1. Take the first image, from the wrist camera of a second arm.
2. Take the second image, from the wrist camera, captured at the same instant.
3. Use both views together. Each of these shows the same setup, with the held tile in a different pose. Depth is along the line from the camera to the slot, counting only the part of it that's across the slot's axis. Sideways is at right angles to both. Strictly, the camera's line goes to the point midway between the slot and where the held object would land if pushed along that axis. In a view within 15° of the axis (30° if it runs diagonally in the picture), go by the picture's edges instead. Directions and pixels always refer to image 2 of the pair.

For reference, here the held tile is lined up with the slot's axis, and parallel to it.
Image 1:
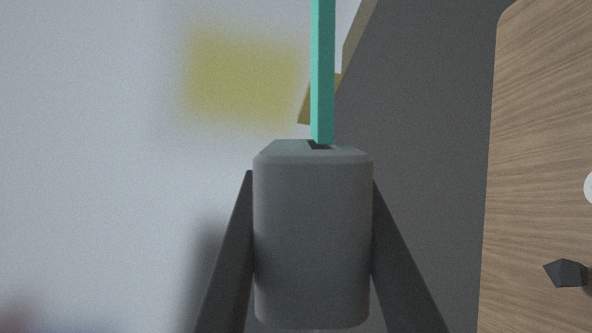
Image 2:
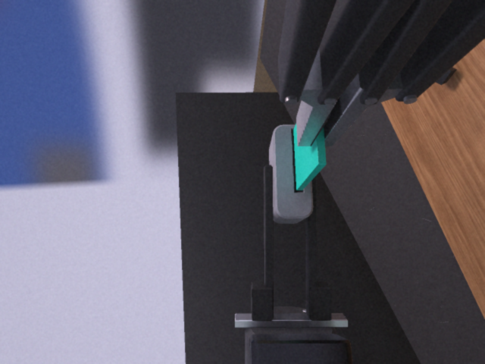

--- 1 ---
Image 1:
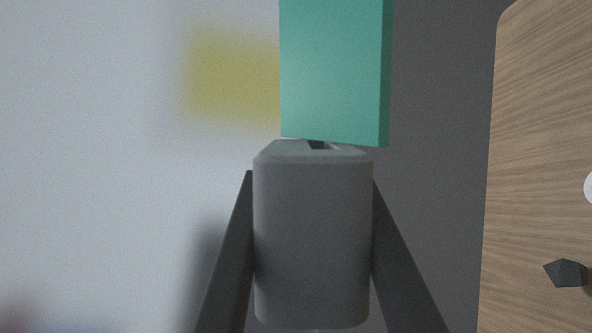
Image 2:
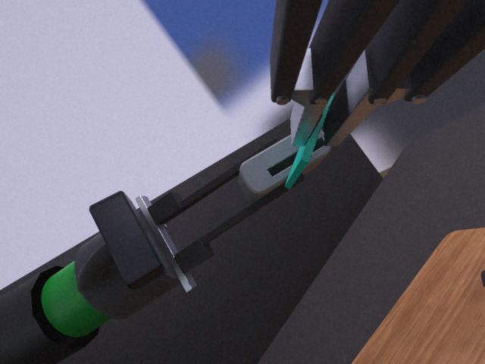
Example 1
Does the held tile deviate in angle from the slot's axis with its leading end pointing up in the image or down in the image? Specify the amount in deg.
Up, 1°
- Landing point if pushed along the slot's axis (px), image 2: (297, 159)
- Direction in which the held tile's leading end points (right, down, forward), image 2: [0.01, 0.23, 0.97]
